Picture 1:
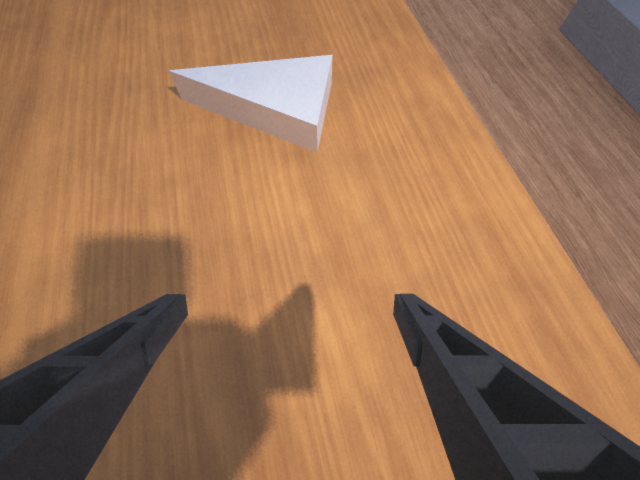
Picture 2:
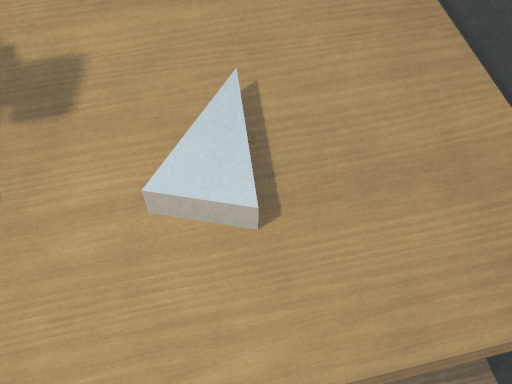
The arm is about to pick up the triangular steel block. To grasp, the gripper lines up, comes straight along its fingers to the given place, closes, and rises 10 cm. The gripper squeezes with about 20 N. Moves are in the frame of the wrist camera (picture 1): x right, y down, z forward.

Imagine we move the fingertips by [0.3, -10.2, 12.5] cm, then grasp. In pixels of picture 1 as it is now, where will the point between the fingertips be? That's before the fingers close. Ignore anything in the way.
[310, 129]

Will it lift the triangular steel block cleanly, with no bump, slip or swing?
No

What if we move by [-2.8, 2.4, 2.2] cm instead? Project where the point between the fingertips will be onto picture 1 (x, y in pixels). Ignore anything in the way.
[226, 352]

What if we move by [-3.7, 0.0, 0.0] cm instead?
[183, 304]

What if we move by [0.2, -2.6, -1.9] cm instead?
[292, 226]

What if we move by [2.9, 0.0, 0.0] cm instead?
[374, 304]
